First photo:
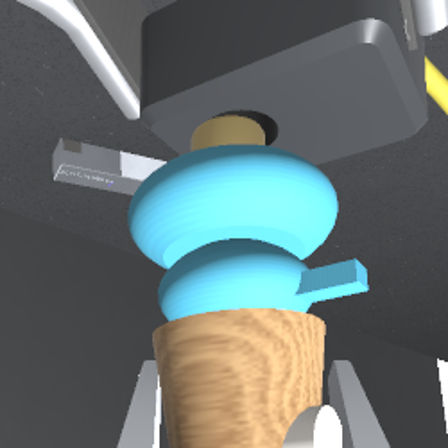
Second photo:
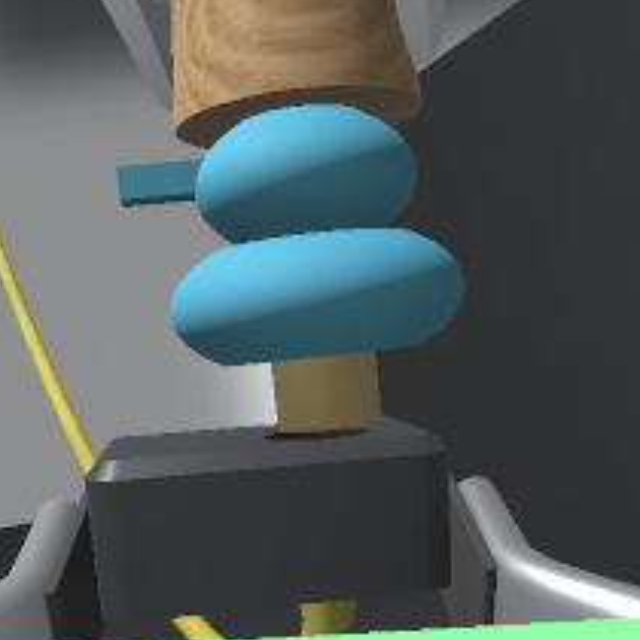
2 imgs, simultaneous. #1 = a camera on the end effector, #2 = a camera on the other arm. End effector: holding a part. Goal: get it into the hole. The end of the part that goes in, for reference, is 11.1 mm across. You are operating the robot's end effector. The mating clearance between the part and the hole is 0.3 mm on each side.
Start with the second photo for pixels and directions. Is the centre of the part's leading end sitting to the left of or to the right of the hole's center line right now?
Right
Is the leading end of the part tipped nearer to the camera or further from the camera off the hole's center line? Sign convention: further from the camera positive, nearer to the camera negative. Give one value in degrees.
-1
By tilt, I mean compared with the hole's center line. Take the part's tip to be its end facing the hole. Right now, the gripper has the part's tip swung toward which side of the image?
Right
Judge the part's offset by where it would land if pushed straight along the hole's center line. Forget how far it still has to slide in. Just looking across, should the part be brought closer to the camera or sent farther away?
farther away
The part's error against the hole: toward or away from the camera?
Toward
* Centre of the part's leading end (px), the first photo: (227, 137)
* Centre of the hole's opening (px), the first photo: (239, 133)
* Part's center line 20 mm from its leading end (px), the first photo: (234, 265)
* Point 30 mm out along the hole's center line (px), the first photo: (241, 328)
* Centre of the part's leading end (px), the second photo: (329, 425)
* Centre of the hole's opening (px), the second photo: (316, 433)
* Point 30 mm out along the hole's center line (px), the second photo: (297, 135)
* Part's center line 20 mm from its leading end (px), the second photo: (309, 229)
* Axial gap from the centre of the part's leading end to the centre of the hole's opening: 0.9 mm
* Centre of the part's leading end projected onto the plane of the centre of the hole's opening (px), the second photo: (330, 434)
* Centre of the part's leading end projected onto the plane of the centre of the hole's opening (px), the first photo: (227, 131)
